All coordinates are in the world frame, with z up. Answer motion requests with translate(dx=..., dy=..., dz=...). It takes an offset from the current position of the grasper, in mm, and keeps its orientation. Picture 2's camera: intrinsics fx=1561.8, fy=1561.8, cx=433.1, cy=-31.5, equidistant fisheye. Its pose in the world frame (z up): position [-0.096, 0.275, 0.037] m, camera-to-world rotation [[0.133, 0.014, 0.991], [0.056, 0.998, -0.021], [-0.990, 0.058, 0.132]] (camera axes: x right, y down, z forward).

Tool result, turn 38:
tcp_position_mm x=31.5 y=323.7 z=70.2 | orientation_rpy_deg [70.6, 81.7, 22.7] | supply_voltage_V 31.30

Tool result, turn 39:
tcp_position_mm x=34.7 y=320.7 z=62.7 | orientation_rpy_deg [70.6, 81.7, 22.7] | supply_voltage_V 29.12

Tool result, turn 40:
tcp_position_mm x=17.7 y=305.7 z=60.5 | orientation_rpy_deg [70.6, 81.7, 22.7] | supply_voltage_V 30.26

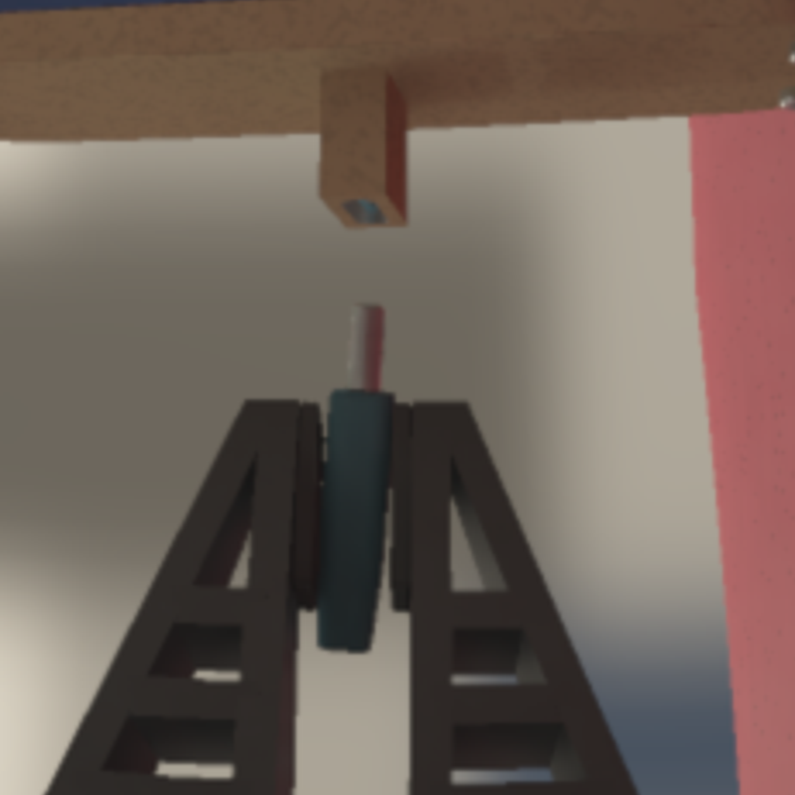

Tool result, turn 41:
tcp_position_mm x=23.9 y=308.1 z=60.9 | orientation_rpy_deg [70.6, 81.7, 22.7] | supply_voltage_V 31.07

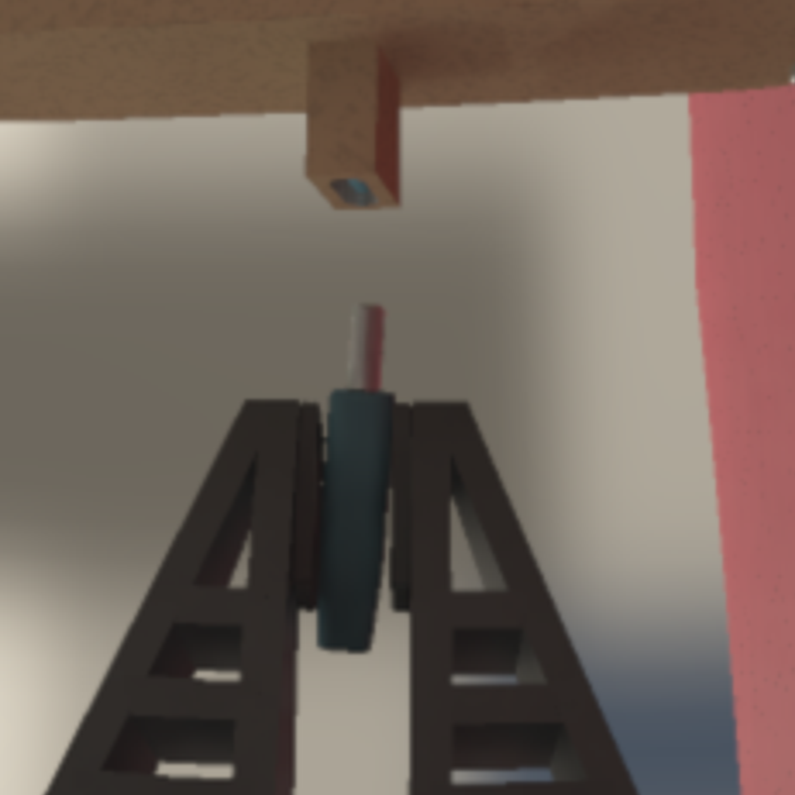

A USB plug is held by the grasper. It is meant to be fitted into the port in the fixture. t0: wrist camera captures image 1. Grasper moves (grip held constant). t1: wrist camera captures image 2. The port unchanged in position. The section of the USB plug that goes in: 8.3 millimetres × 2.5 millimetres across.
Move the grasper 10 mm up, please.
translate(dx=0.0, dy=0.0, dz=10.0)
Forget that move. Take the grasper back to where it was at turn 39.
translate(dx=10.8, dy=12.6, dz=1.8)
